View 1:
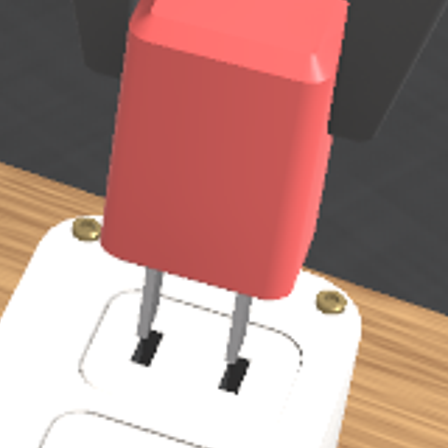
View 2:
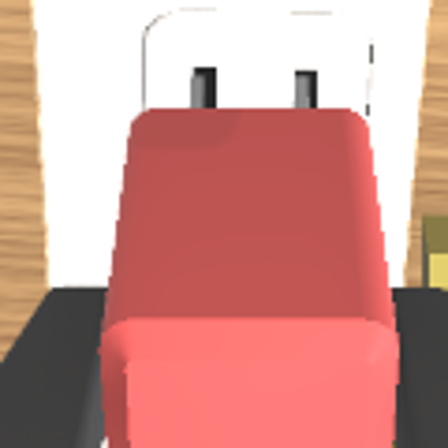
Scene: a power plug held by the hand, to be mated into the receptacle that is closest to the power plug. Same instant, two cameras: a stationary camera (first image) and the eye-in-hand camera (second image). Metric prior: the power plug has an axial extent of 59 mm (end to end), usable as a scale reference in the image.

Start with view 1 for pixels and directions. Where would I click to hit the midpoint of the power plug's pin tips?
(190, 337)
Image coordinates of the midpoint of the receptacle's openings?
(190, 360)
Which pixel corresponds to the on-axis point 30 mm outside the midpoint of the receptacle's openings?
(218, 199)
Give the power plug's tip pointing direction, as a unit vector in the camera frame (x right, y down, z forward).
[-0.01, 0.81, 0.59]
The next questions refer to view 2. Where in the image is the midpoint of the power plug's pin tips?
(249, 97)
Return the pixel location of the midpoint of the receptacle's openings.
(255, 94)
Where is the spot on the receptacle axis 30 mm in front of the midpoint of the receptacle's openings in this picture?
(257, 228)
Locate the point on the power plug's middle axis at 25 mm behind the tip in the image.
(249, 209)
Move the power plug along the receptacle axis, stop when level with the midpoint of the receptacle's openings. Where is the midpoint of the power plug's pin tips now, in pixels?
(249, 85)
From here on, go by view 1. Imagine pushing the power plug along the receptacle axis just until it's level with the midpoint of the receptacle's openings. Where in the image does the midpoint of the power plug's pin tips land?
(187, 353)
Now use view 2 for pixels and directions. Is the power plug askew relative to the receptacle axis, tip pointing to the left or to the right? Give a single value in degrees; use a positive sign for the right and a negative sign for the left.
0
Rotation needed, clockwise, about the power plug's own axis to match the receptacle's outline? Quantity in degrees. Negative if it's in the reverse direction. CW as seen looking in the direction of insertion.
1
